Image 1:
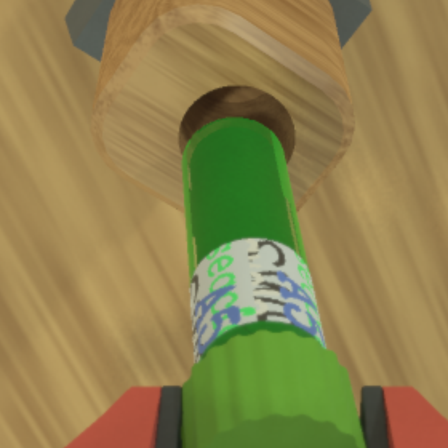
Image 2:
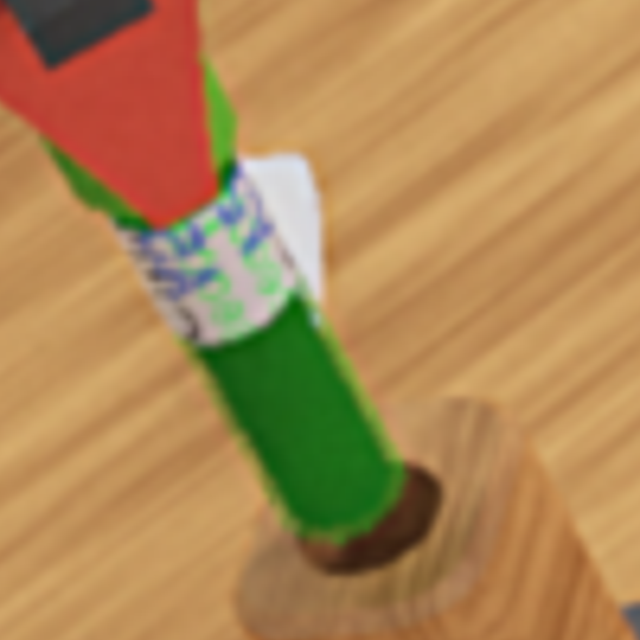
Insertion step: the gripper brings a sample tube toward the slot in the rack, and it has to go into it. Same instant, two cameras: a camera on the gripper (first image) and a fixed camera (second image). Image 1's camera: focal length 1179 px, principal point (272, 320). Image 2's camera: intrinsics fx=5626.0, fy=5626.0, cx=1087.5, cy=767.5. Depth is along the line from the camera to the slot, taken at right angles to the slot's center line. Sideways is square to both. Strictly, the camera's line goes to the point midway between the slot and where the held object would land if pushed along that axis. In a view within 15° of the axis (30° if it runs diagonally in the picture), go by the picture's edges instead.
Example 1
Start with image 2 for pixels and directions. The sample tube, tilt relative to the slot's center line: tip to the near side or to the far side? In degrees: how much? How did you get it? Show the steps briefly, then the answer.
If it were straight, the sample tube would be seen about 51° from end-on
It's seen about 48° from end-on
Its back end leans 51 - 48 = 3° to the near side, so its tip points to the far side
So: far side, 3 deg
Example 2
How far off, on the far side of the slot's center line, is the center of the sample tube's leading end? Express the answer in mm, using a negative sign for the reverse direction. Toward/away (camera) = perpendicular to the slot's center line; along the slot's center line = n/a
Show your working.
Image 2: tip at (343, 495), slot at (370, 518)
Image 1: tip at (232, 160), slot at (237, 139)
Let g be the gap along the axis, d the offset away from image 2's camera, and s the offset to the right in image 2
s ≈ -1.4 mm
In image 2 it looks 3.7 mm out along the axis: 0.78 g + 0.63 d = 3.7
In image 1 it looks -0.7 mm across the axis (right is positive): -1.0 d + 0.04 s = -0.7
Solving: g = 4.2 mm, d = 0.6 mm
So: 0.6
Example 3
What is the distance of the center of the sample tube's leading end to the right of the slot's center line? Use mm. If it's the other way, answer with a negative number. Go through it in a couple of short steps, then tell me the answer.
Tip at (343, 495), slot at (370, 518)
Gap along the axis ≈ 4.2 mm
Pushed straight in, it lands at (358, 521)
Its miss has a component of 12.2 px left
Scale that way ≈ 9.04 px/mm
Offset = 12.2 / 9.04 = 1.3 mm
So: -1.3
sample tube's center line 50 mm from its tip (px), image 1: (262, 374)
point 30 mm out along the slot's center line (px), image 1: (240, 249)
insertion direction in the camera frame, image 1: [-0.04, -0.60, 0.80]
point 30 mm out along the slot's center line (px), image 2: (263, 327)
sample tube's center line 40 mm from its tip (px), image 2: (205, 245)
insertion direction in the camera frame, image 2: [0.29, 0.65, 0.70]
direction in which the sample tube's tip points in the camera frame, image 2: [0.27, 0.62, 0.74]
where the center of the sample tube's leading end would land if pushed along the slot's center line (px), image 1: (232, 147)
